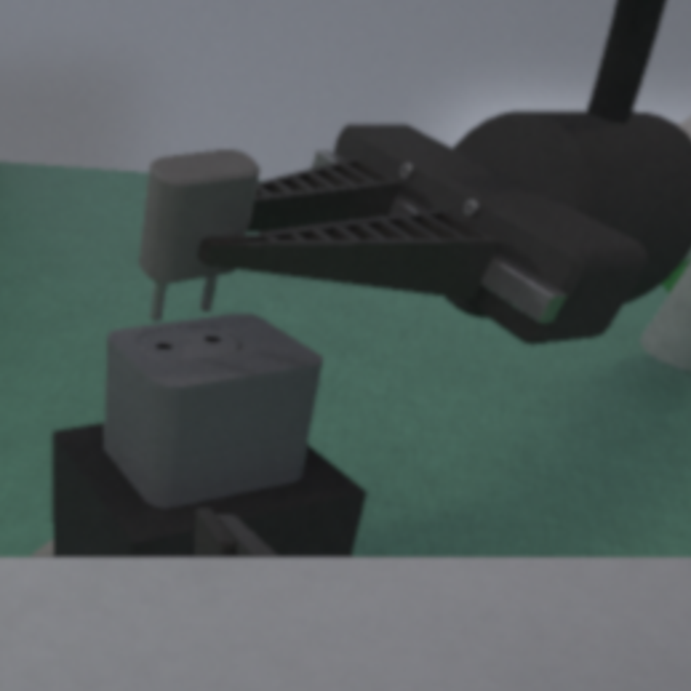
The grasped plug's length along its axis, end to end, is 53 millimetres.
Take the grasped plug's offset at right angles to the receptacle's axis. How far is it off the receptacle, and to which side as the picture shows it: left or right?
3.5 mm to the left

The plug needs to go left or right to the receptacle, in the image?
Right

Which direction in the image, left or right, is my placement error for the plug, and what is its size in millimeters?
Left, 3.5 mm

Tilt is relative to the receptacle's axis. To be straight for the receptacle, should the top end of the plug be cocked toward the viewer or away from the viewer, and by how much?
Away from the viewer, 13°

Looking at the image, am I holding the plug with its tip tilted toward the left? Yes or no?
Yes
